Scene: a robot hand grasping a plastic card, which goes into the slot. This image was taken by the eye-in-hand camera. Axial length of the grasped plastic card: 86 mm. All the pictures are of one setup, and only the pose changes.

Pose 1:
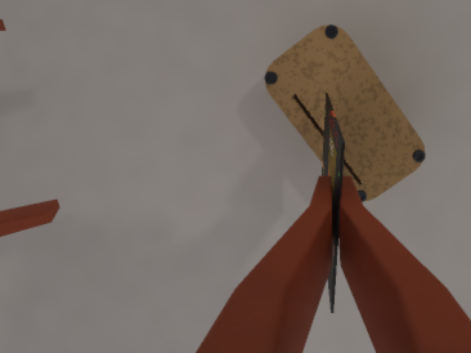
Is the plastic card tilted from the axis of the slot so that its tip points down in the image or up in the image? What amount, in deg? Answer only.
3° up
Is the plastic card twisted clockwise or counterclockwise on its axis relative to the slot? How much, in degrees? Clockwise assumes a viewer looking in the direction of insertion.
39° clockwise
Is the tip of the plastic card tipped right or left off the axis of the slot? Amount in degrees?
3° left
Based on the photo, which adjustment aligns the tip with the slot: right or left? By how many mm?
2 mm right
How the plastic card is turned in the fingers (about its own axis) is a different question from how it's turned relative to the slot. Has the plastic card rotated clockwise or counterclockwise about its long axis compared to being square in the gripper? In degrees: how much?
3° clockwise
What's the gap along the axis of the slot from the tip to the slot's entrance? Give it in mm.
Unclear from nearly end-on: probably 0 to 10 mm. A look from the side would settle it.

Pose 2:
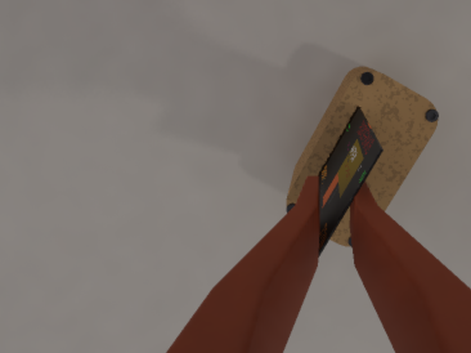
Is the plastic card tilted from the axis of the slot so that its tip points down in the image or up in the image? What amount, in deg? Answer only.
0°
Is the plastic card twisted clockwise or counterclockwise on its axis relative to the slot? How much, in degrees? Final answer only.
0°
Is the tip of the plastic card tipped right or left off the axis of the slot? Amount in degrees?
0°
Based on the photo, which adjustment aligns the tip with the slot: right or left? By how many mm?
0 mm
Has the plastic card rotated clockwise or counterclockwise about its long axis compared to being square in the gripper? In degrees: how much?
29° clockwise
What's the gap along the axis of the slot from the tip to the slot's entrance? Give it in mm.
Unclear from nearly end-on: probably 0 to 5 mm. A look from the side would settle it.

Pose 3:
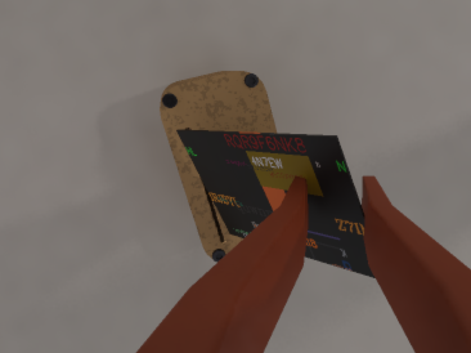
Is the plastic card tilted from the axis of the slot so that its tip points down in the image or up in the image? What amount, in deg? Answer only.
4° down
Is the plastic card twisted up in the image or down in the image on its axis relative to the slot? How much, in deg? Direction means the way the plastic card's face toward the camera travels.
11° down
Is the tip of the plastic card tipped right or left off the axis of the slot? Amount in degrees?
28° left
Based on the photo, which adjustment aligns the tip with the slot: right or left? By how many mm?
1 mm right
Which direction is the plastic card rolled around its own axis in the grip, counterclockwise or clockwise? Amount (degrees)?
27° counterclockwise
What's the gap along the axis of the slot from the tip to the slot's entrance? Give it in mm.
5 mm

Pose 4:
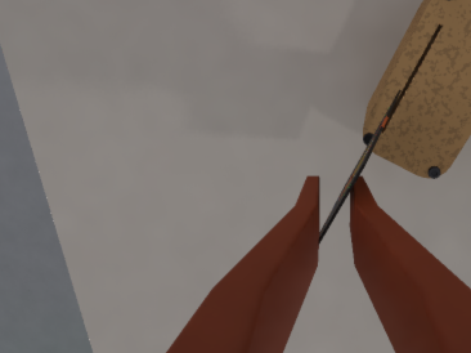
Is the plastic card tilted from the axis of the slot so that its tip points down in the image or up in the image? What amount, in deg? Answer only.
4° up
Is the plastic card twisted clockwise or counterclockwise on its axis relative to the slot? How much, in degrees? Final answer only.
1° clockwise
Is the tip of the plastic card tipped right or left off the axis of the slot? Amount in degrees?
8° right
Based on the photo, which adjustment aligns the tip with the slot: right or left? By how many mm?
16 mm right
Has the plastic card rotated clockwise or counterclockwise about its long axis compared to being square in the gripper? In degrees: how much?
26° clockwise
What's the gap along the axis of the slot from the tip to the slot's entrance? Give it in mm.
Unclear from nearly end-on: probably 0 to 9 mm. A look from the side would settle it.

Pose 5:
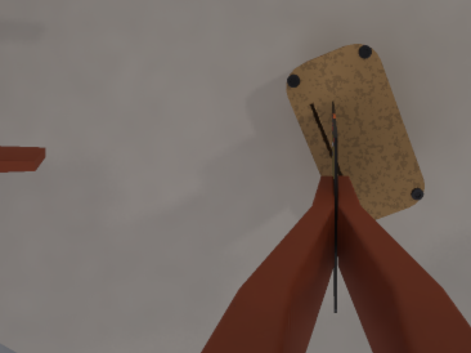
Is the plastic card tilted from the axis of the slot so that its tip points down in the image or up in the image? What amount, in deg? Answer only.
0°
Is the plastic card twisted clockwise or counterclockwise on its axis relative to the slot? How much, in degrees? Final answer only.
22° clockwise
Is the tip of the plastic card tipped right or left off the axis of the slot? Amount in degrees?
0°
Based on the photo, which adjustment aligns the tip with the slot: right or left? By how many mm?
0 mm
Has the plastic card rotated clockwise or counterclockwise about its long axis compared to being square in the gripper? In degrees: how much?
0°
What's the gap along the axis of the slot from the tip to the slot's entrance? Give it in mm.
Unclear from nearly end-on: probably 0 to 5 mm. A look from the side would settle it.

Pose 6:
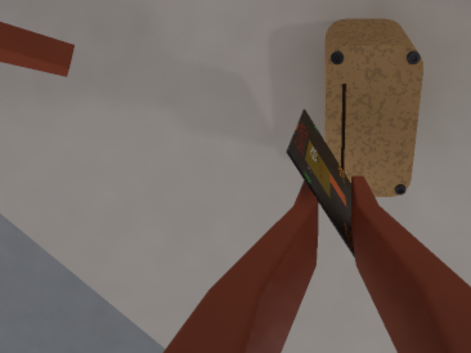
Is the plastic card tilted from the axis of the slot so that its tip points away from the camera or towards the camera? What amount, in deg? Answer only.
16° away
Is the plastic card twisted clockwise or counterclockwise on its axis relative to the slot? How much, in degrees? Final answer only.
31° counterclockwise
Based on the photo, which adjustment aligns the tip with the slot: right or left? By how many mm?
5 mm right
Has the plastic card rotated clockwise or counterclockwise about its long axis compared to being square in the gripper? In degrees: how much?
31° counterclockwise
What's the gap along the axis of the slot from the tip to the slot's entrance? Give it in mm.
16 mm

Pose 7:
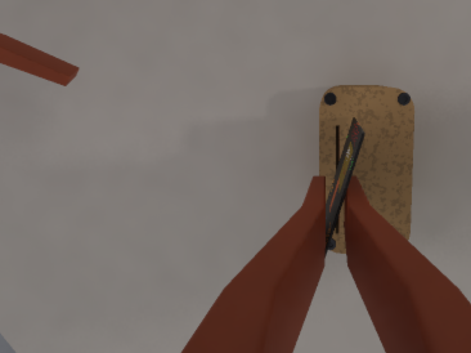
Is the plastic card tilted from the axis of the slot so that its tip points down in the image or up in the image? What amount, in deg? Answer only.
2° down
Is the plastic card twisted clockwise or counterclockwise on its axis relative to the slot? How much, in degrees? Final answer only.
17° clockwise
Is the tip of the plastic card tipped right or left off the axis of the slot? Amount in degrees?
2° right
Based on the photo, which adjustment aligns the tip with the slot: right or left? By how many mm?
0 mm
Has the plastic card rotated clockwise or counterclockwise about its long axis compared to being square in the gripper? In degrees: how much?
17° clockwise
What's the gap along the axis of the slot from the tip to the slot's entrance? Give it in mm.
Unclear from nearly end-on: probably 0 to 9 mm. A look from the side would settle it.

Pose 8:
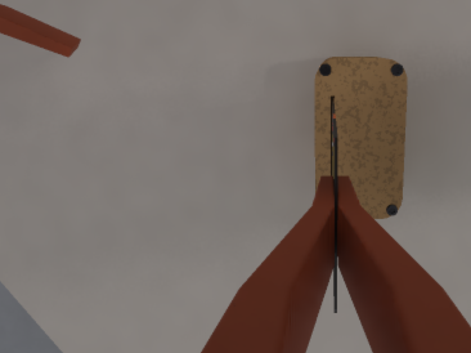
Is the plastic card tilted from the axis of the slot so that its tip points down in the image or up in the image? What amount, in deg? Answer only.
0°
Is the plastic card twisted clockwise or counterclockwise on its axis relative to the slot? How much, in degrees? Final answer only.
0°
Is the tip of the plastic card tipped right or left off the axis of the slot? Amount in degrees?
0°
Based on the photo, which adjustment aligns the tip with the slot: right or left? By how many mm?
0 mm
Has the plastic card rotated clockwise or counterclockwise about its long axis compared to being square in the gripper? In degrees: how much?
0°
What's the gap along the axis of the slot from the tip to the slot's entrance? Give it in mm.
Unclear from nearly end-on: probably 0 to 20 mm. A look from the side would settle it.
